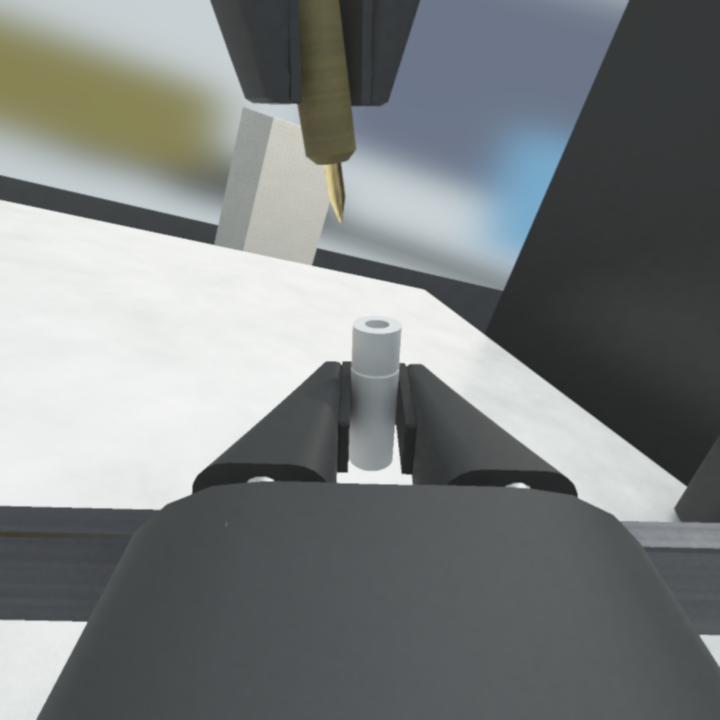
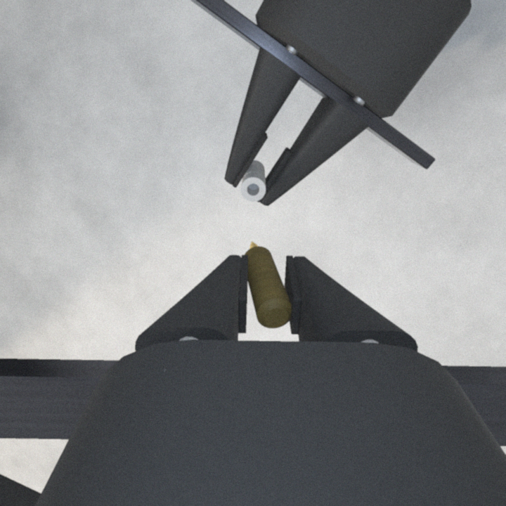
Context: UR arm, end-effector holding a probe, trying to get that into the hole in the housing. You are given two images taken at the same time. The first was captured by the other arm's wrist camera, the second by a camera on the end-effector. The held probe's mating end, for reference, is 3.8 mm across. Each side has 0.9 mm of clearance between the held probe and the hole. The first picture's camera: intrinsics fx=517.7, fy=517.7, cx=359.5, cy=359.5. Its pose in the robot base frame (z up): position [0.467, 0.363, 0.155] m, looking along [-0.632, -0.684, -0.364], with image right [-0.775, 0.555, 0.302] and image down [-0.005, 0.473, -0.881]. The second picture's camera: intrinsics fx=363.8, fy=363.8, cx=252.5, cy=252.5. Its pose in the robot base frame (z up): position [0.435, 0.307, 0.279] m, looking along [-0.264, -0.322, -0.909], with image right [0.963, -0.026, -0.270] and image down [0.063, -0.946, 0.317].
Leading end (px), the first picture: [340, 222]
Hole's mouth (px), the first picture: [377, 324]
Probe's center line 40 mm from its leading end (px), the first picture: [312, 20]
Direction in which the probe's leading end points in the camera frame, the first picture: [0.12, 0.87, 0.47]
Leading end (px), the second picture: [251, 241]
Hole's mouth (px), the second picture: [253, 189]
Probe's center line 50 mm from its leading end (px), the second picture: [275, 314]
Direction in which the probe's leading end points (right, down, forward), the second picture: [-0.14, -0.46, 0.87]
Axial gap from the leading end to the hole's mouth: 19.9 mm
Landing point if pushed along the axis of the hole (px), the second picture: [252, 224]
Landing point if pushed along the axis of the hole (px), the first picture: [339, 302]
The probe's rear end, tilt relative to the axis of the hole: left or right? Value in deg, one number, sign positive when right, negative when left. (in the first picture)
-9
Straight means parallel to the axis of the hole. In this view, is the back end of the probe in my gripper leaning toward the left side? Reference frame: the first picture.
Yes
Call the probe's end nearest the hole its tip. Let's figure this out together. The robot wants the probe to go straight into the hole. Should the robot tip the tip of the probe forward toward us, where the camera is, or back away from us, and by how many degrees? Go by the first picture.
Forward toward us, 3 degrees.
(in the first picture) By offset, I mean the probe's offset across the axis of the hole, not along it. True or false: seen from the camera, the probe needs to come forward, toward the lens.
True
